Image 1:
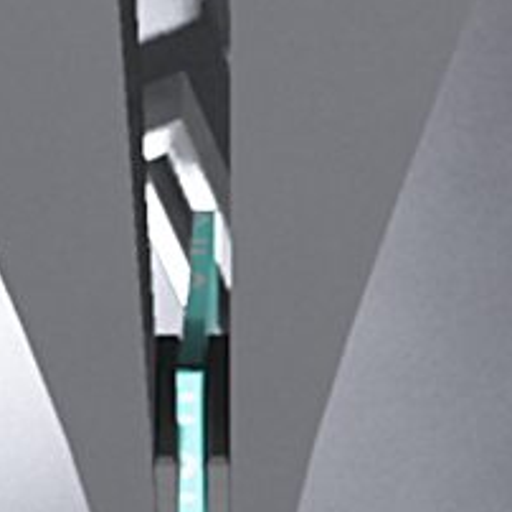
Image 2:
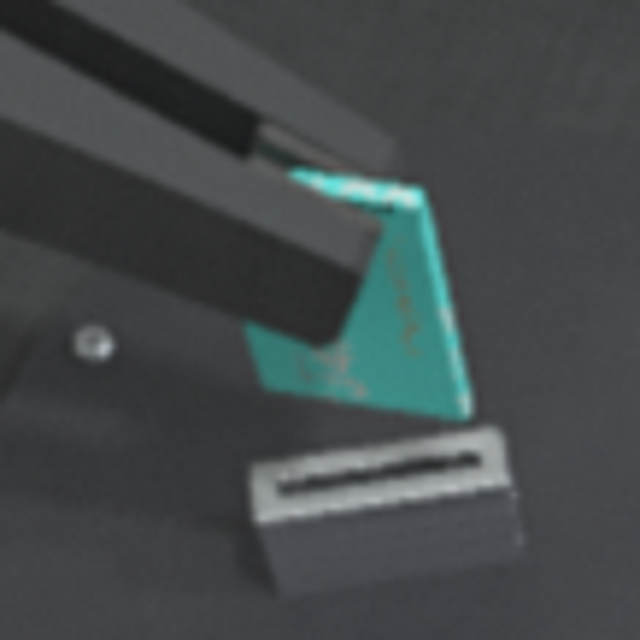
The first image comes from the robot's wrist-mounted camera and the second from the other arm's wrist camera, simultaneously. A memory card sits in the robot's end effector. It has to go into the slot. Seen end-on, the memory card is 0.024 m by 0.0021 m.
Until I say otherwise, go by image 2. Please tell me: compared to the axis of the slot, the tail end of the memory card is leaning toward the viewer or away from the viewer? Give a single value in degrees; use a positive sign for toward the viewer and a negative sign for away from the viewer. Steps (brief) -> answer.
Leading end at [367, 398]
30 mm back along its center line: [312, 195]
If it were straight, that would be at [311, 187]
The difference has a component of 8.2 px toward the viewer
At about 7.14 px/mm, that's 8.2 / 7.14 = 1.1 mm
Its tail end leans asin(1.1 / 30) = 2° that way, so its leading end points away from the viewer
Answer: 2
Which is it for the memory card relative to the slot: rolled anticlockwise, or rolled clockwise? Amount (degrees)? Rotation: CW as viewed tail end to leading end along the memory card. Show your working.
Across its leading end, its midline runs from [267, 381] to [468, 414]
Matched to the slot, that would run from [264, 413] to [470, 382]
So it's rolled about 22° clockwise
Answer: Clockwise, 22 degrees
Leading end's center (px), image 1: [206, 314]
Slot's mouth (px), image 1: [199, 257]
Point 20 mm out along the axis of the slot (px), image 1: [196, 349]
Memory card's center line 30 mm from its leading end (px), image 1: [191, 475]
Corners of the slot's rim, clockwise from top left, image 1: [141, 162], [166, 153], [253, 347], [230, 355]
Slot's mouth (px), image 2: [377, 472]
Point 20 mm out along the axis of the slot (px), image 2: [343, 345]
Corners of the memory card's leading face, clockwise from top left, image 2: [269, 374], [471, 407], [466, 421], [264, 389]
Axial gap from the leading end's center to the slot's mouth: 11.2 mm
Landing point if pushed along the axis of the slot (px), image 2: [386, 467]
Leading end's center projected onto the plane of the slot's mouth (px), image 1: [208, 264]
